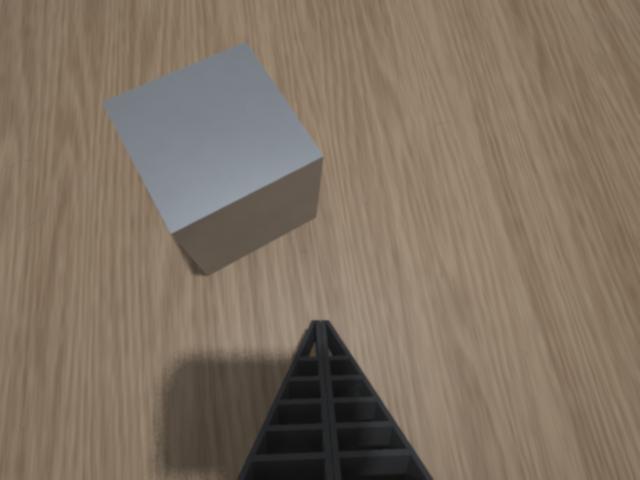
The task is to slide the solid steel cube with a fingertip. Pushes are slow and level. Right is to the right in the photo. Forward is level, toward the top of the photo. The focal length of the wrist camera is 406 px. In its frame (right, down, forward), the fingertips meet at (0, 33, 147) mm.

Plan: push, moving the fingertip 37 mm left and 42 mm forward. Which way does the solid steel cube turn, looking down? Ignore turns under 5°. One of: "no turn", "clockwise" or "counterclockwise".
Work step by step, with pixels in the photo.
The push goes from (319, 330) to (226, 218).
In the photo, it goes mostly up.
The center of mass is at (225, 168). Projected to the push's height, it's at (228, 176).
The push's line passes left of the center of mass.
Pushing up, left of the center of mass, turns it clockwise.
Answer: clockwise

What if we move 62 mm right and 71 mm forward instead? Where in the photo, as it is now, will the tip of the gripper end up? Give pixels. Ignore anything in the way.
(465, 161)

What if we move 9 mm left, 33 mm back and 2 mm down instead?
(292, 431)

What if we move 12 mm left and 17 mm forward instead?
(287, 284)

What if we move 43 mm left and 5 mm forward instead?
(200, 316)
